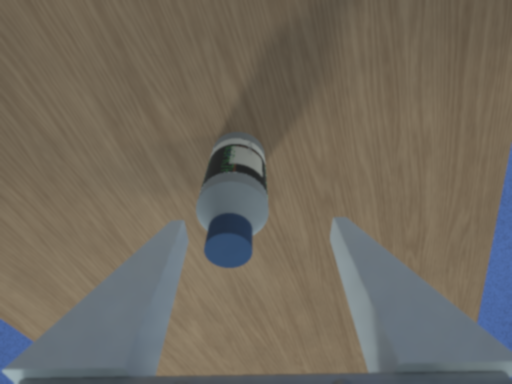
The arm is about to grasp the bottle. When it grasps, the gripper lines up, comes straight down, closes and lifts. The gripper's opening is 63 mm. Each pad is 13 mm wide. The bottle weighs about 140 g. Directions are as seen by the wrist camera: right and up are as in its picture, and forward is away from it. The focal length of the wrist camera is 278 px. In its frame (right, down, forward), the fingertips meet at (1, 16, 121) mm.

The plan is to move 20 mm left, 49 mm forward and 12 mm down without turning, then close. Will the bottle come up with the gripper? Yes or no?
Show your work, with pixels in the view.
Open fingertips: (174, 239) and (277, 237)
Their height above the table: 111 mm
Way in: clear.
The fingers overlap it by 11 mm from their tips.
Width at the pads: 27 mm
Once gripped, the pads press on it head-on.
Weight: about 140 g
Center of mass: (235, 186), 0 mm horizontally from the middle of where it's gripped
The pads can hold that.
Answer: Yes

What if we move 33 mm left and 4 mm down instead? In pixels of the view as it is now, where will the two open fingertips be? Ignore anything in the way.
(111, 239) and (256, 236)

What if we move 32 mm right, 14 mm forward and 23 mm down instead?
(259, 274) and (390, 272)
